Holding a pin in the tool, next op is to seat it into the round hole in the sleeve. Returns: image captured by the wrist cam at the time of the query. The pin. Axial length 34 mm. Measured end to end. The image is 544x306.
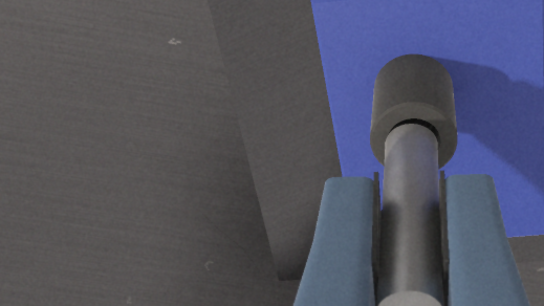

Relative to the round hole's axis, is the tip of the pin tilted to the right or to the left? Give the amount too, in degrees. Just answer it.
0°
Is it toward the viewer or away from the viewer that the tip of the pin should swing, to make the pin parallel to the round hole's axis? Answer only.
away
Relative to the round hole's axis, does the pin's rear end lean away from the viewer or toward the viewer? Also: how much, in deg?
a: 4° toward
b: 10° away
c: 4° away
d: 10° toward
c
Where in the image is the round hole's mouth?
(413, 141)
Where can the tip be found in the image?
(411, 145)
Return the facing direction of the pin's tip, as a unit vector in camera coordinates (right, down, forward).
[0.01, -0.61, 0.79]
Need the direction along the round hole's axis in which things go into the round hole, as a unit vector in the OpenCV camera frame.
[0.00, -0.55, 0.83]
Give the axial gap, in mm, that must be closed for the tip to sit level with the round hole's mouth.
1.3 mm
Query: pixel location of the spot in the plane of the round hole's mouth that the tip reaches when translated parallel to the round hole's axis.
(411, 140)
